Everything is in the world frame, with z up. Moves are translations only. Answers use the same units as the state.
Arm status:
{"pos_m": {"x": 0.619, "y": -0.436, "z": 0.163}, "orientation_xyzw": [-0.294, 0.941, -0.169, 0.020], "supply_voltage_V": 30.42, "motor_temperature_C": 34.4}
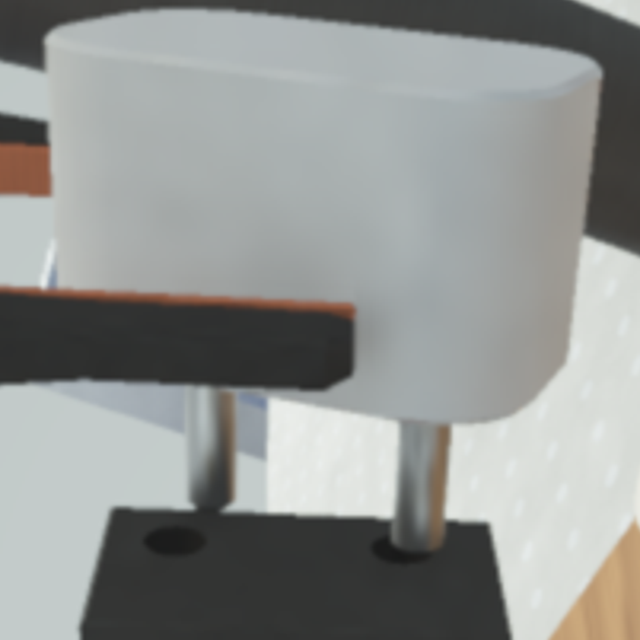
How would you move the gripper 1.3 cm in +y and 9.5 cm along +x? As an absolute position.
{"x": 0.714, "y": -0.423, "z": 0.163}
